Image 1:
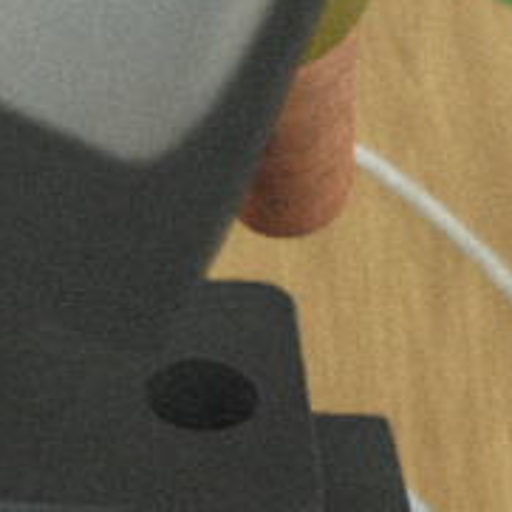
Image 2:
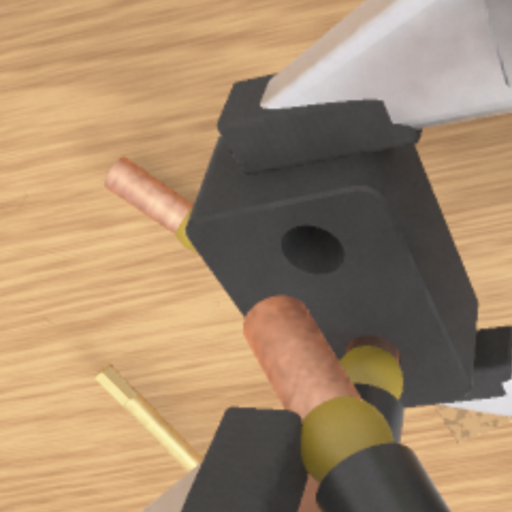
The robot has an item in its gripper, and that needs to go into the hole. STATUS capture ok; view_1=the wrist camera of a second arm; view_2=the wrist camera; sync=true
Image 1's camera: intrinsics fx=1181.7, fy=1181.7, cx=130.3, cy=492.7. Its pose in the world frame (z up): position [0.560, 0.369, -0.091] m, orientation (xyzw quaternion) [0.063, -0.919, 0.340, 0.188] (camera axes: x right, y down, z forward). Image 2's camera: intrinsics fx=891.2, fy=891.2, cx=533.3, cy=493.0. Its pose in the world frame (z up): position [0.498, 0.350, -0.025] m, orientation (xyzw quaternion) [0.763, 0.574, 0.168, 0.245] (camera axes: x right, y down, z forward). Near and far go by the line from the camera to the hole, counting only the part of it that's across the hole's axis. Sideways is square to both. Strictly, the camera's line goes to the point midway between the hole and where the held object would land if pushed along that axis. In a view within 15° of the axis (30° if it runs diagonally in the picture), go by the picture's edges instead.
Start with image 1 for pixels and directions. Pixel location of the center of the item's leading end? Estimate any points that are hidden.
[288, 184]
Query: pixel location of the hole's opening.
[201, 394]
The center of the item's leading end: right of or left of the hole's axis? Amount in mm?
4.4 mm right
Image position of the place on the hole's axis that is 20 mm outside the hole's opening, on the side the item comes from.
[224, 154]
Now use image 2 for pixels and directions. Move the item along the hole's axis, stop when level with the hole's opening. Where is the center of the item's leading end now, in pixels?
[299, 226]
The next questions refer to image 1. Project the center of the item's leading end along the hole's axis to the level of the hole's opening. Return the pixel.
[258, 397]
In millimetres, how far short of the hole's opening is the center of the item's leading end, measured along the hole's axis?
18.0 mm
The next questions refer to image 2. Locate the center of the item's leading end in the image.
[274, 320]
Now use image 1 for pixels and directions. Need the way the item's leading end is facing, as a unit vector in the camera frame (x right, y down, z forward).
[0.16, 0.28, 0.95]
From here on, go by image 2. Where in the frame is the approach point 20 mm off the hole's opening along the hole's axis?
[287, 355]
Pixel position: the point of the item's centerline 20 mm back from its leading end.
[340, 433]
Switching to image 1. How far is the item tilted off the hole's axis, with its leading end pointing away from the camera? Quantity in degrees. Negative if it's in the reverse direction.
31
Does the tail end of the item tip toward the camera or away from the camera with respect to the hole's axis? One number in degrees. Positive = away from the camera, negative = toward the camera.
-31
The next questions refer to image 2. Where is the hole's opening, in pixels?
[312, 250]
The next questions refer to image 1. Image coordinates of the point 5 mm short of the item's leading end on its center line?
[285, 142]
